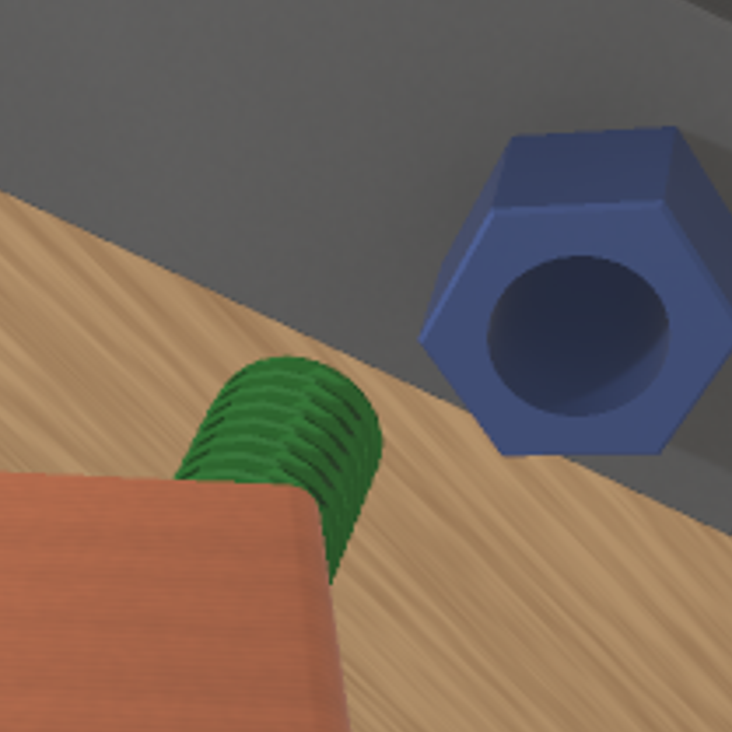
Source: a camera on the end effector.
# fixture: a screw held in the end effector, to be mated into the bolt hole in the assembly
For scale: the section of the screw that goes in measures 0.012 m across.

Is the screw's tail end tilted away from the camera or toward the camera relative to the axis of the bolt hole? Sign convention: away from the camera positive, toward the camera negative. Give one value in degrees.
1

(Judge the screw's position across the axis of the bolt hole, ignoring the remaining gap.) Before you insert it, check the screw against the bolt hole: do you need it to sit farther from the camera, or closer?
Farther
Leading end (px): (296, 431)
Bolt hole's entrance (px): (577, 338)
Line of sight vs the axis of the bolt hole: 30°

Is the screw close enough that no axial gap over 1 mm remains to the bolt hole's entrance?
No
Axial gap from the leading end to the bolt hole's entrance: 24.6 mm
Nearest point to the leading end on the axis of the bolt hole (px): (537, 527)
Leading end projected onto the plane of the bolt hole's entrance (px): (363, 253)
